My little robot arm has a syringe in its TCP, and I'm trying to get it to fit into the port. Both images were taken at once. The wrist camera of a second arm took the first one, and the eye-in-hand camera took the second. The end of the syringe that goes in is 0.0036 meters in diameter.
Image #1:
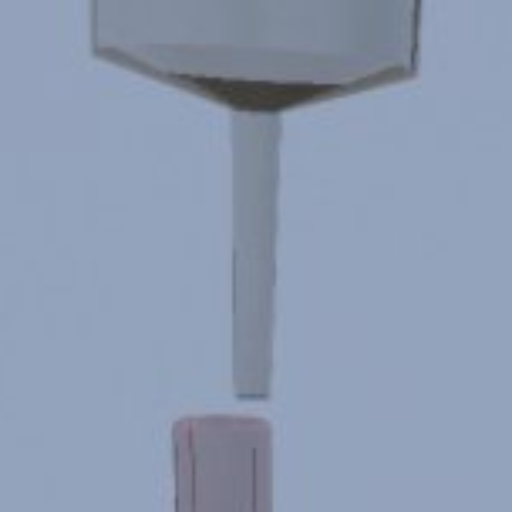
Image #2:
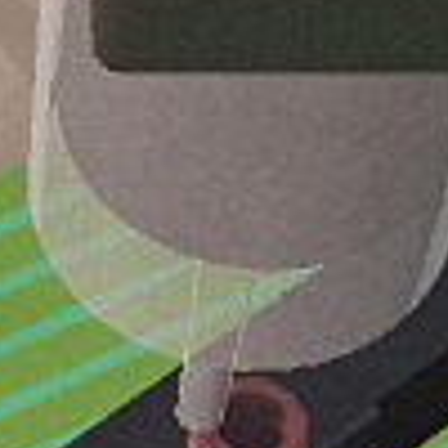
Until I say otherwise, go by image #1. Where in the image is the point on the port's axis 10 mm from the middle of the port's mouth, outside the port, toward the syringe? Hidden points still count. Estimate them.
(218, 282)
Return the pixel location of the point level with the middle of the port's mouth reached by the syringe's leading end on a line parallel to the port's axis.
(252, 416)
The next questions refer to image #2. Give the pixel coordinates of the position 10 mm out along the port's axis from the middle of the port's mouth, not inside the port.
(274, 341)
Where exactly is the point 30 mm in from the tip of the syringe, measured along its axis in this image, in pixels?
(255, 117)
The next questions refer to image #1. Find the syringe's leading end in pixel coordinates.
(252, 397)
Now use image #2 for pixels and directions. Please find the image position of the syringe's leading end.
(200, 413)
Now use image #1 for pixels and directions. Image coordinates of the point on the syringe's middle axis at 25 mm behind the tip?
(257, 43)
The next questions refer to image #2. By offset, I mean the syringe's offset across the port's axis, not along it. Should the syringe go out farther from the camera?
Yes
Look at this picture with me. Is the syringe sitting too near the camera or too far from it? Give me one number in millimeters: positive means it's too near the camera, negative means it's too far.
+0.9 mm
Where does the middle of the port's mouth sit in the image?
(252, 424)
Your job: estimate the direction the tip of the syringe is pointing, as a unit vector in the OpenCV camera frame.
[-0.01, 0.46, 0.89]
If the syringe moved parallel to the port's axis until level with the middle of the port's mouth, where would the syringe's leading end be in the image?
(197, 424)
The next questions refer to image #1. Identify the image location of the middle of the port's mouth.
(221, 420)
